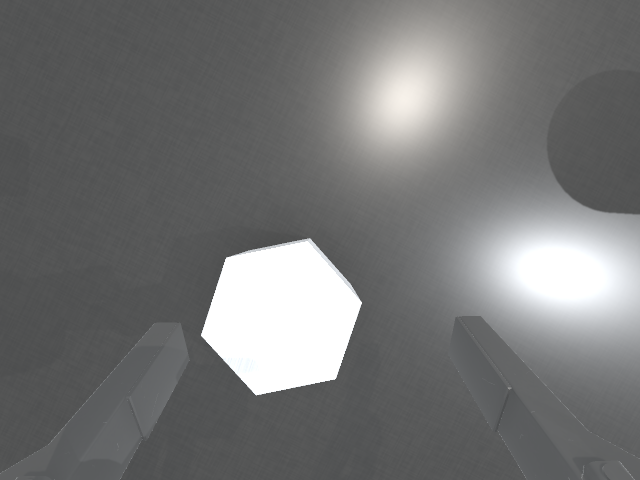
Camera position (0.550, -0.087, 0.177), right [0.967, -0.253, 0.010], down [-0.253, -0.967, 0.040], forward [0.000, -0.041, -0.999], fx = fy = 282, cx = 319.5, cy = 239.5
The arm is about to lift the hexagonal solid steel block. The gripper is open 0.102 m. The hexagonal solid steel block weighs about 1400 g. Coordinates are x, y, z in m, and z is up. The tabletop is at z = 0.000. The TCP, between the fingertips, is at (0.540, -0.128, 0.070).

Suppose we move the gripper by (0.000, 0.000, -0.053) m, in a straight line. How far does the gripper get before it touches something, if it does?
About 0.024 m

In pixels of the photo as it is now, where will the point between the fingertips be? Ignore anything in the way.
(318, 302)

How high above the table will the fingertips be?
0.017 m

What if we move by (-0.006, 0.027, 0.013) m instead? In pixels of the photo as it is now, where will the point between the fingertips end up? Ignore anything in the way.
(280, 281)

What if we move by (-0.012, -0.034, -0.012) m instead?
(312, 409)

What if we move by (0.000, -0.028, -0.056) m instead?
(330, 346)

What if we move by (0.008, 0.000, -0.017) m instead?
(335, 319)
